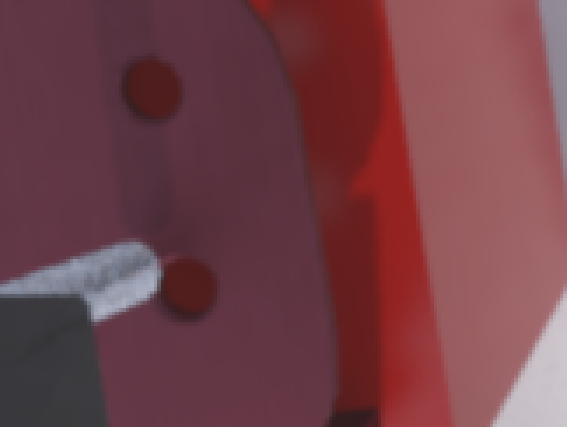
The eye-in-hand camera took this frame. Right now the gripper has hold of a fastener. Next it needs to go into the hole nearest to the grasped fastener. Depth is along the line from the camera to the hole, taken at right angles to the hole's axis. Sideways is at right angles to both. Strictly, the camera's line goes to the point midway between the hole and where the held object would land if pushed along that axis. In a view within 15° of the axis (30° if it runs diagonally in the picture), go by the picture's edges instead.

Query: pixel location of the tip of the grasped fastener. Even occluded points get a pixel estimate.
(134, 271)
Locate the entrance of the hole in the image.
(184, 288)
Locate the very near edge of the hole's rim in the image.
(208, 272)
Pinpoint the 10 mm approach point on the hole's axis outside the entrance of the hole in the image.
(133, 325)
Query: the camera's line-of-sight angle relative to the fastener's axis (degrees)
37°
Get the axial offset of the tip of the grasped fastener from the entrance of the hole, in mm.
3 mm
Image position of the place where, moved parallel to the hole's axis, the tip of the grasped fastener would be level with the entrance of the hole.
(149, 261)
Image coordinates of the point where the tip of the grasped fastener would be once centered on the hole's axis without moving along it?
(169, 299)
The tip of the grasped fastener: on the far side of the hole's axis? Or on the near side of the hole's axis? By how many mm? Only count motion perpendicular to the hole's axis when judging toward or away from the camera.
Far side, 1 mm
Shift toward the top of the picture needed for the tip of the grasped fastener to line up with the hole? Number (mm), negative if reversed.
-4
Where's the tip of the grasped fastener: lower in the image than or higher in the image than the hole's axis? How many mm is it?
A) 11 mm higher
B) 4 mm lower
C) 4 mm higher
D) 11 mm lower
C
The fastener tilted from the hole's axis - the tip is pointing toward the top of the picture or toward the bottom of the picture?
Down
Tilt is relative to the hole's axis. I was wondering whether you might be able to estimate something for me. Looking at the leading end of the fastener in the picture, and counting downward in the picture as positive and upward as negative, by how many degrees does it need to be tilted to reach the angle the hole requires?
-8°
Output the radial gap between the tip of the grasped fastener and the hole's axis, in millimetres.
4 mm
